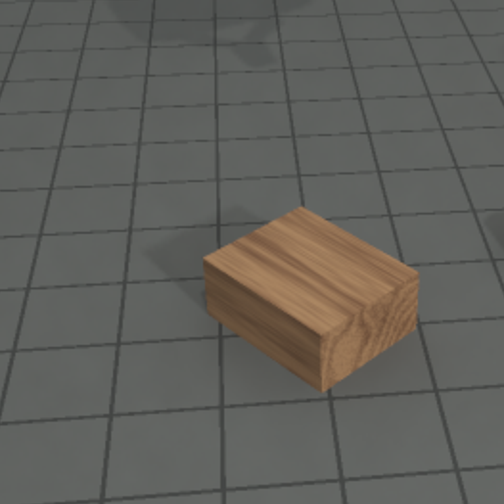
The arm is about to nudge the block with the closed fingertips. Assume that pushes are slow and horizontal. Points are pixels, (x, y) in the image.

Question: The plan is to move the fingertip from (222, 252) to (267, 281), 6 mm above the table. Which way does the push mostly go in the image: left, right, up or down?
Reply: right

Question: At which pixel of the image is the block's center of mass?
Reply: (310, 293)

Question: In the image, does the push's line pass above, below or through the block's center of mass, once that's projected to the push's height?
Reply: Through it

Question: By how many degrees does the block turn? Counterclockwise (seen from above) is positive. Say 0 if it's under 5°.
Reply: 0
